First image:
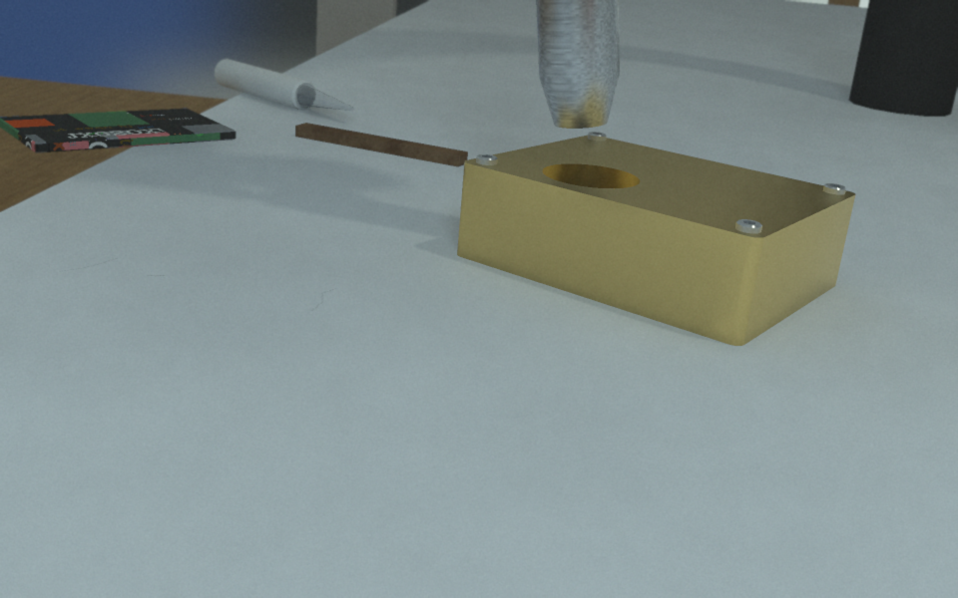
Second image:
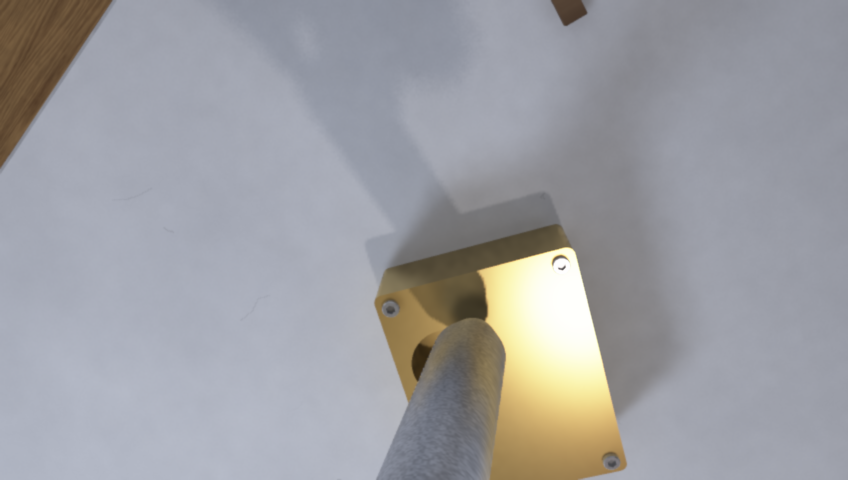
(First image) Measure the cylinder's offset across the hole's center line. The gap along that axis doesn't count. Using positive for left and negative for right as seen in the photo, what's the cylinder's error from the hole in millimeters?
+4.9 mm

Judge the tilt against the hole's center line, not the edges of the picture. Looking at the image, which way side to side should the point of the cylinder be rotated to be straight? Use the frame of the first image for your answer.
Left

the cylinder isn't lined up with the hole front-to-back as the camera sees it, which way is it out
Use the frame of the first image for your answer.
back, away from the camera

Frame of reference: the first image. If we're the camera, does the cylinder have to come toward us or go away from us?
toward us

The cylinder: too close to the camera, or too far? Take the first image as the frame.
Too far
